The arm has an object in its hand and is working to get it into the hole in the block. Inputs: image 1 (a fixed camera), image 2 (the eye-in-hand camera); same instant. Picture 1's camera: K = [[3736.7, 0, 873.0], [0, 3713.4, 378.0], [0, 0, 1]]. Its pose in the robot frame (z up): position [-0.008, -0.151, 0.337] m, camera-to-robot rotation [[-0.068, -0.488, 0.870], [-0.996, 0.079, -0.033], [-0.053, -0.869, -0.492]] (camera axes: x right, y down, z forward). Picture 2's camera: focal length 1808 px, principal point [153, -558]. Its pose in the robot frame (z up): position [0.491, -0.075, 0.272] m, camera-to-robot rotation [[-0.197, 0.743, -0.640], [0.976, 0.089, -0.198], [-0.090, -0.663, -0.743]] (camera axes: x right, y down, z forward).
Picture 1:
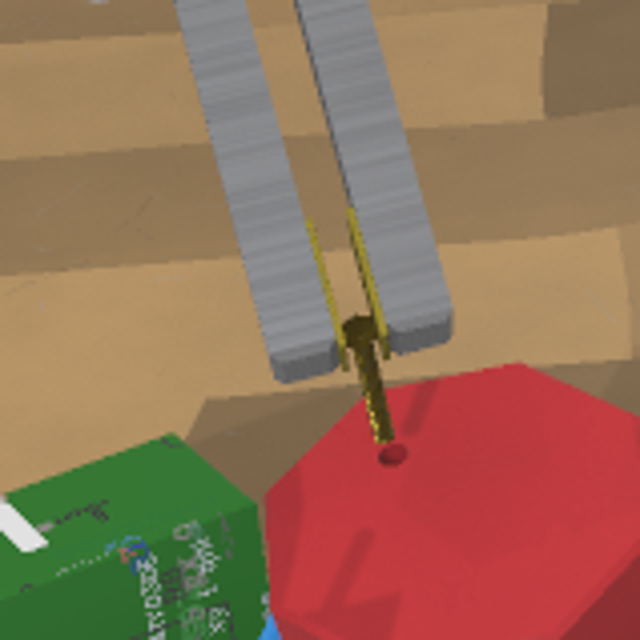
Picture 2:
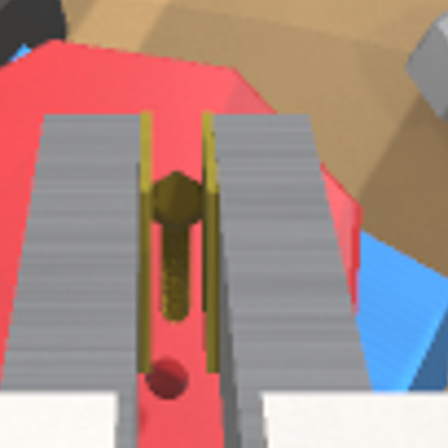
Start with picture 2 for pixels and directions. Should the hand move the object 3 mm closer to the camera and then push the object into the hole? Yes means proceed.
No. Swing the object's rear end 3° right and 4° farther from the camera, pivoting on its tip. Then make that move, and slide it straight in.
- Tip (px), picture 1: [384, 437]
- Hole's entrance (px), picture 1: [393, 455]
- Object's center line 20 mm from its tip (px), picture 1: [359, 329]
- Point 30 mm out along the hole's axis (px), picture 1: [344, 306]
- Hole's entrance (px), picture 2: [167, 378]
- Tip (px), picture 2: [175, 309]
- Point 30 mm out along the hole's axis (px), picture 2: [189, 197]
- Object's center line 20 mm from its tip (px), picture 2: [176, 199]
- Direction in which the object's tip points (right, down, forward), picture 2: [0.00, 0.80, 0.60]
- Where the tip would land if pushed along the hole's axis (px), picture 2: [170, 348]
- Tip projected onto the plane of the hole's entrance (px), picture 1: [395, 471]
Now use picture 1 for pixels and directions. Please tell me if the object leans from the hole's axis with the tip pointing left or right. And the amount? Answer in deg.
Left, 4°
